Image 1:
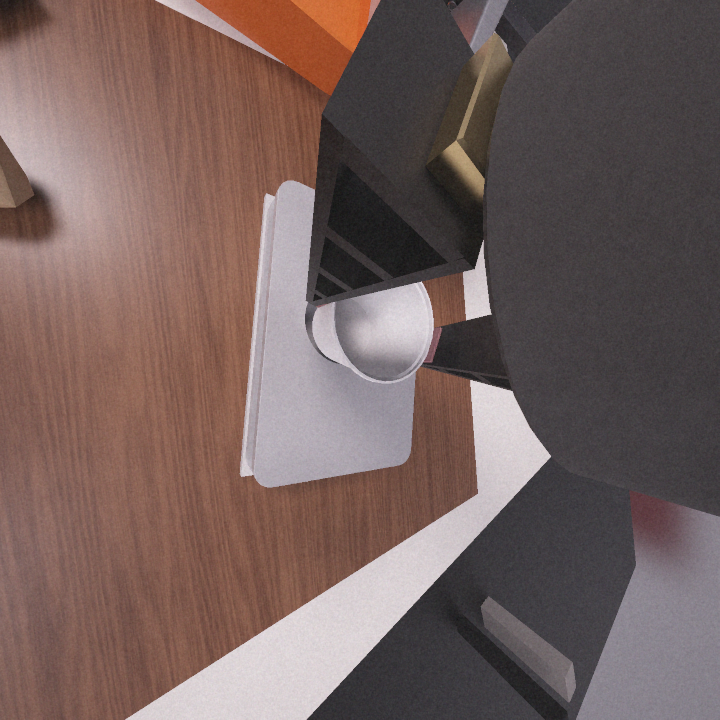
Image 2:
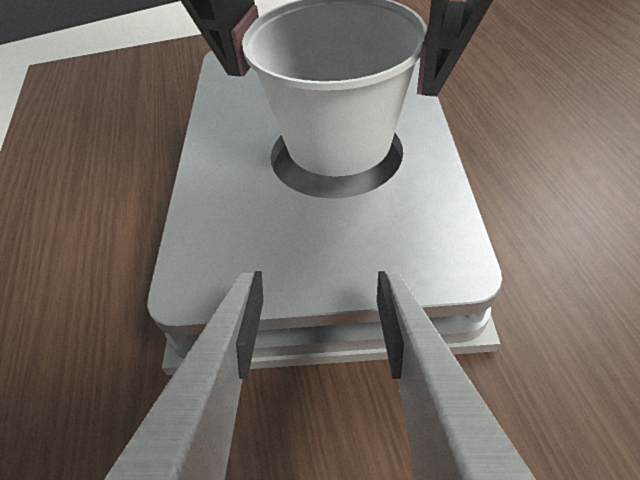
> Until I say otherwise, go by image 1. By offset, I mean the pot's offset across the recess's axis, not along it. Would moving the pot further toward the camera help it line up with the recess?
No

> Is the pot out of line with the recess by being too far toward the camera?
Yes

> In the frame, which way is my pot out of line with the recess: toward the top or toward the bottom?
bottom

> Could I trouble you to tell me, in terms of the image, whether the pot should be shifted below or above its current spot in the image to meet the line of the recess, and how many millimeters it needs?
Above, 3.4 mm

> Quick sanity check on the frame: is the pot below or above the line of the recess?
Below
